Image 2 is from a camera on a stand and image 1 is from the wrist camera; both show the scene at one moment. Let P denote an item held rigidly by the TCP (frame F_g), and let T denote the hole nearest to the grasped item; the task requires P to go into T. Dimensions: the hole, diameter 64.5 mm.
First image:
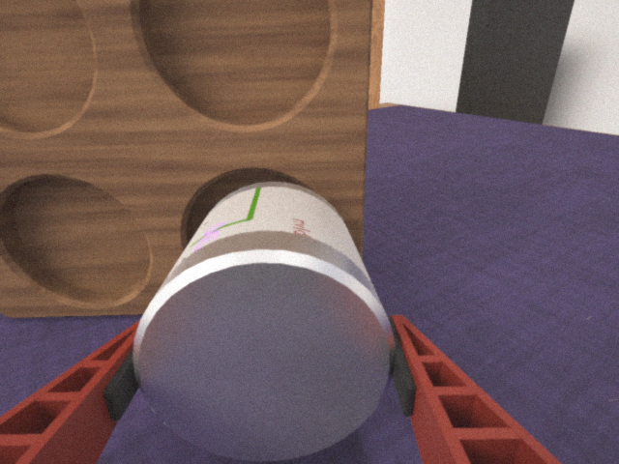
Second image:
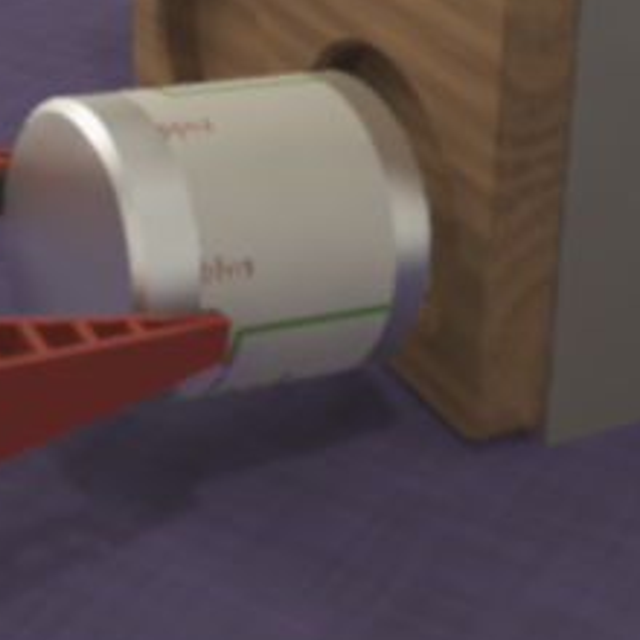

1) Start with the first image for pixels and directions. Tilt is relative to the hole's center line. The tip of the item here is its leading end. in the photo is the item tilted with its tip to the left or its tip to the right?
left

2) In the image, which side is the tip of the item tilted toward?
Left

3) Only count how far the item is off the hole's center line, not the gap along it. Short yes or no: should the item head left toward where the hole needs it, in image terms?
Yes

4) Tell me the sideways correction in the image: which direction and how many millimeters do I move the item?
Left, 7.9 mm

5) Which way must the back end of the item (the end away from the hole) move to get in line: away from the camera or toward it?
Away from the camera

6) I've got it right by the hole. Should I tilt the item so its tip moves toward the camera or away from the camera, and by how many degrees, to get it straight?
Tip toward the camera, 7°

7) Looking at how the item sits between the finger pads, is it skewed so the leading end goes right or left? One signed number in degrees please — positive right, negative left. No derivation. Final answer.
-3

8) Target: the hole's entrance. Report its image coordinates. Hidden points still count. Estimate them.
(259,242)

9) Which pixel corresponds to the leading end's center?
(275,255)

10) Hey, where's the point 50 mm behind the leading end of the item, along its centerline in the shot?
(270,328)

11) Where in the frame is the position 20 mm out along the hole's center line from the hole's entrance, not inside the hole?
(252,267)

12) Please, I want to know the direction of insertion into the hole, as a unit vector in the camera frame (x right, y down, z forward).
[0.00, -0.46, 0.89]

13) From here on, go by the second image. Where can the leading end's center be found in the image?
(348,217)

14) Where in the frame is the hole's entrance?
(372,191)

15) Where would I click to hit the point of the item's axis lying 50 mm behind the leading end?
(142,246)

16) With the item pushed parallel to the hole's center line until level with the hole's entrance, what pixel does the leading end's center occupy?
(390,208)

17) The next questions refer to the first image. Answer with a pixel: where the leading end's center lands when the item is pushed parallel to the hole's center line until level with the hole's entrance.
(277,243)

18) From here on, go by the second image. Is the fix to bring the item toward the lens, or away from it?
Away from the lens, 6.8 mm.

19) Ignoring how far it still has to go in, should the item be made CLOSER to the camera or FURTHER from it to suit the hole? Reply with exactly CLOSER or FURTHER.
FURTHER
